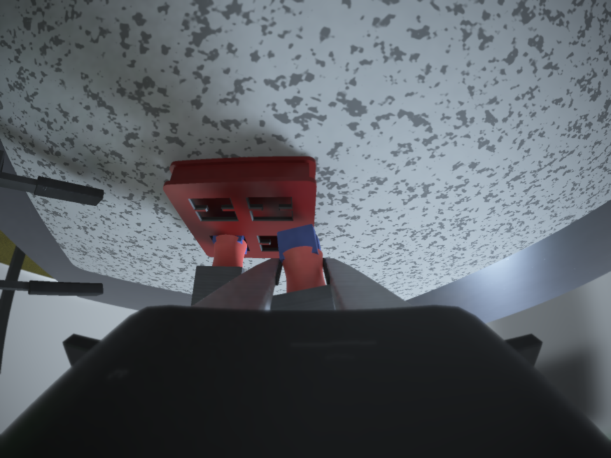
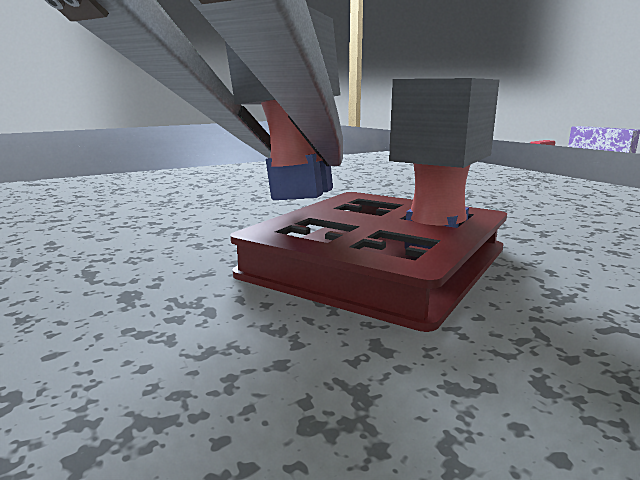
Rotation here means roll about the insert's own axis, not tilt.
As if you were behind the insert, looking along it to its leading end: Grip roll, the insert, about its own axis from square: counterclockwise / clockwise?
counterclockwise
